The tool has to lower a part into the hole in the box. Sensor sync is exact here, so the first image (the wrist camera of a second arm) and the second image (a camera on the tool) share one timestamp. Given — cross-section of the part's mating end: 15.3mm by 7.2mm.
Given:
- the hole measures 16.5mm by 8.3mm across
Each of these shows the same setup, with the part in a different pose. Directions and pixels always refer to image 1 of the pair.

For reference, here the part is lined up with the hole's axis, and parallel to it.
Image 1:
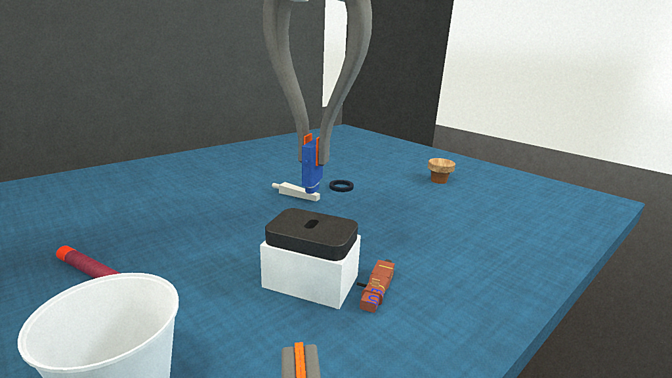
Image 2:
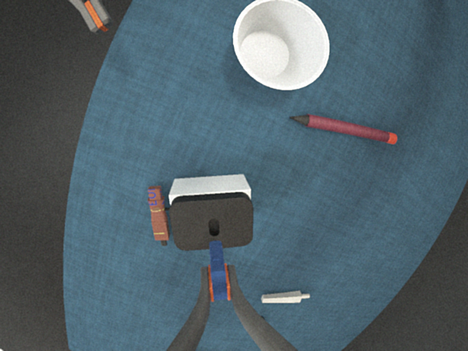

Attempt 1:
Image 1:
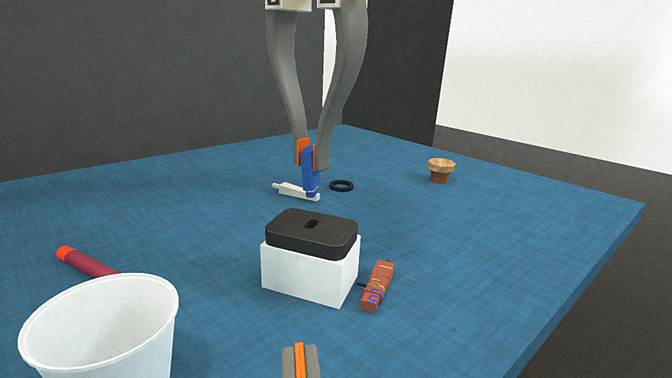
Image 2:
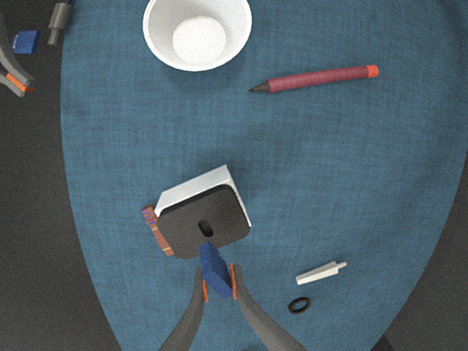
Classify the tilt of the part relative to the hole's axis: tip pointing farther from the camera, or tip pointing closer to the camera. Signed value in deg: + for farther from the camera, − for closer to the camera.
-3

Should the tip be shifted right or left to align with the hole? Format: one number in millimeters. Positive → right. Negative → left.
0.0

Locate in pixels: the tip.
[312, 194]

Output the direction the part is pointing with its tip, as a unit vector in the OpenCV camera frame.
[0.04, 0.94, 0.35]

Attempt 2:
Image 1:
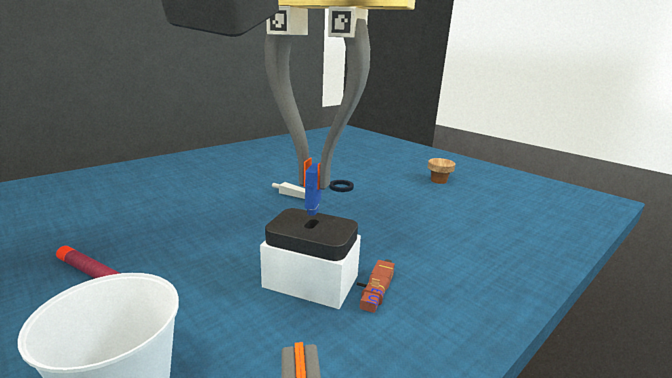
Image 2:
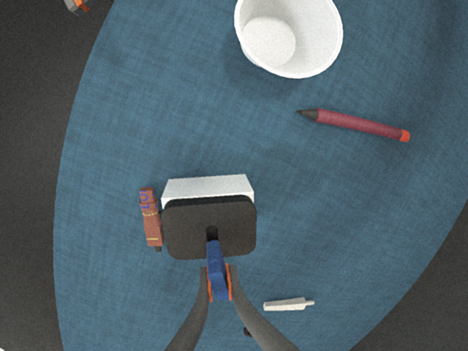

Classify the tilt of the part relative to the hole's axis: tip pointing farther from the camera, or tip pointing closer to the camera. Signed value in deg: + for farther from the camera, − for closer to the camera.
-1

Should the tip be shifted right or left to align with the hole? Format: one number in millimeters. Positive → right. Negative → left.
-0.9

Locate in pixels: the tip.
[312, 211]

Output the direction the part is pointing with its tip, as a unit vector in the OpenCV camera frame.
[-0.04, 0.93, 0.37]

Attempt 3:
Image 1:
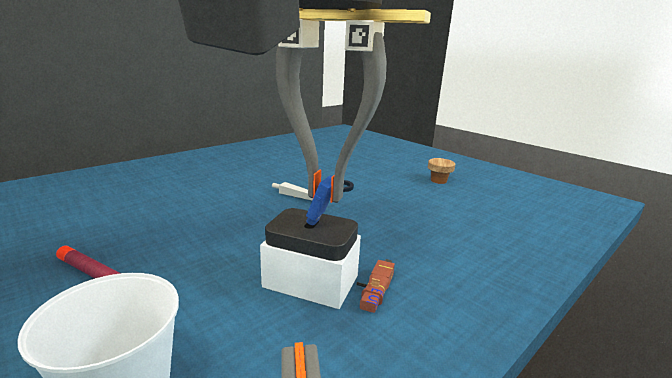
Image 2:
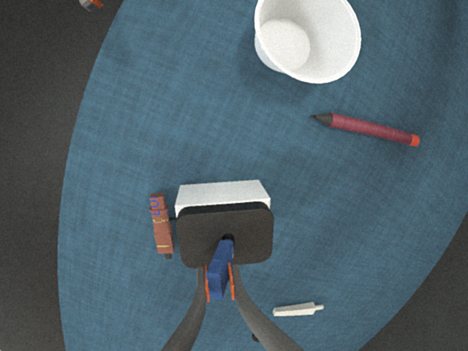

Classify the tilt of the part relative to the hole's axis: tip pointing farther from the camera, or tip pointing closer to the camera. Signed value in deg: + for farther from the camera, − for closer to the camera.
4

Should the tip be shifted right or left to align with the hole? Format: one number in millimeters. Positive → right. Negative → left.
-0.8

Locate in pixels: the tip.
[312, 220]

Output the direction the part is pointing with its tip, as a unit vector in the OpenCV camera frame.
[-0.36, 0.84, 0.41]

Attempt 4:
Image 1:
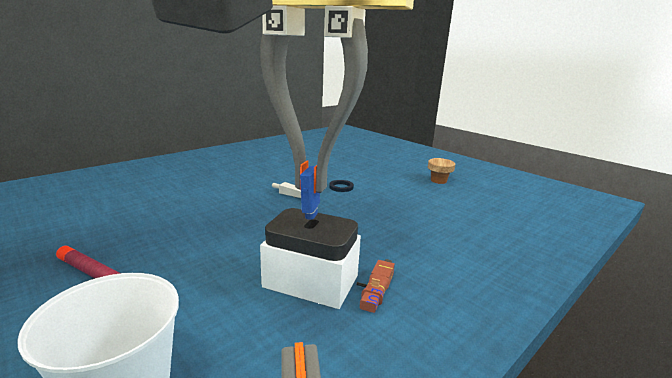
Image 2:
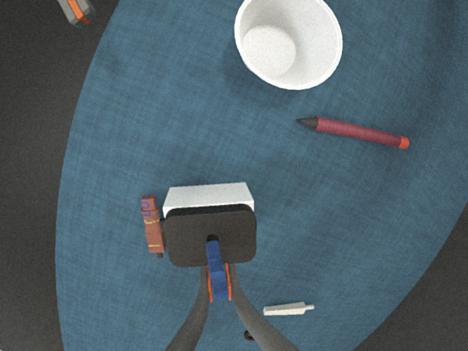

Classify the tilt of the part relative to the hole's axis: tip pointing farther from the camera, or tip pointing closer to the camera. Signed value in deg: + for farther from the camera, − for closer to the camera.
-1

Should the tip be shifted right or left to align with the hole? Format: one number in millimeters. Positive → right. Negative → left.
0.2

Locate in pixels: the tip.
[311, 215]

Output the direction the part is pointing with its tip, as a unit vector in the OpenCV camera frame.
[0.01, 0.93, 0.37]

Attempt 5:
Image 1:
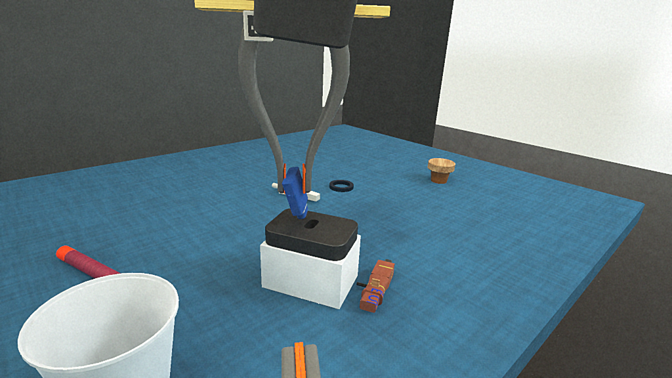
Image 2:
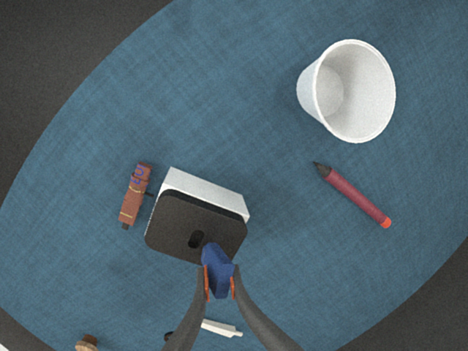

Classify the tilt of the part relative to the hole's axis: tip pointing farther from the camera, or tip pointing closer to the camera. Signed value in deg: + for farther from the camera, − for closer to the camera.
10

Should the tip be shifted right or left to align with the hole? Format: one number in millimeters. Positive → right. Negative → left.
7.0

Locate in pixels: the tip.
[302, 213]

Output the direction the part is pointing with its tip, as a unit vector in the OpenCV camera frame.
[0.22, 0.82, 0.53]
